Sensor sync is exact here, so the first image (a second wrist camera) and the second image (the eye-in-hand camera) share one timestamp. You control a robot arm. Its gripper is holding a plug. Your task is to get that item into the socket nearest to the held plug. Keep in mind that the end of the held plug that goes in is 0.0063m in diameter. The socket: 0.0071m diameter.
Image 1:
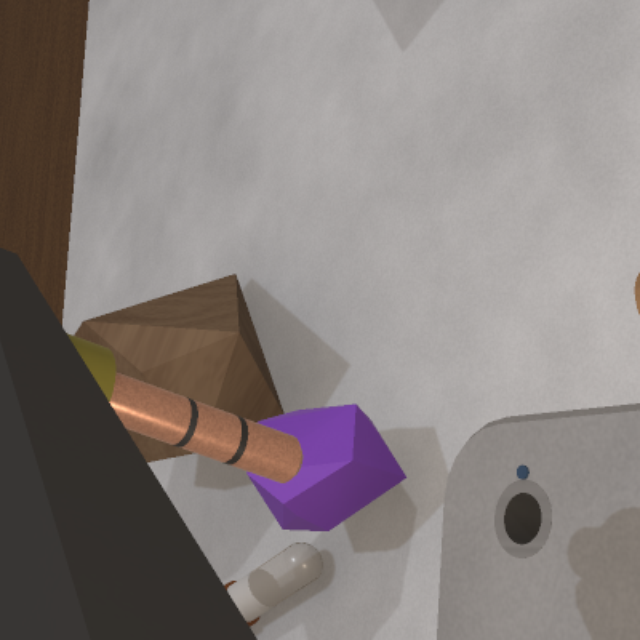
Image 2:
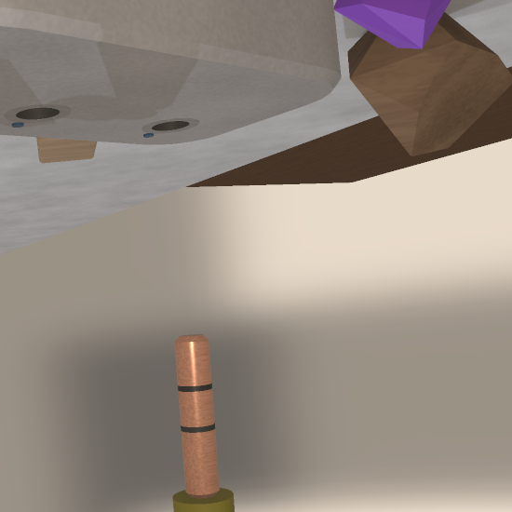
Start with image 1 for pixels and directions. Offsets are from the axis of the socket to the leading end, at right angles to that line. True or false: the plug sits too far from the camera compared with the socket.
False

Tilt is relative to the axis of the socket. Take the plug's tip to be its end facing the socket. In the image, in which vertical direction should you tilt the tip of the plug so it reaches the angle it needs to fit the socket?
Up

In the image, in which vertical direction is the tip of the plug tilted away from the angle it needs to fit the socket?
Down

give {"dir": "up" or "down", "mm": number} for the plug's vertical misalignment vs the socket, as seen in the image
{"dir": "down", "mm": 2}

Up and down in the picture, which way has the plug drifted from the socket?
Down

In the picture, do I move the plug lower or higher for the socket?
Move it higher in the picture.
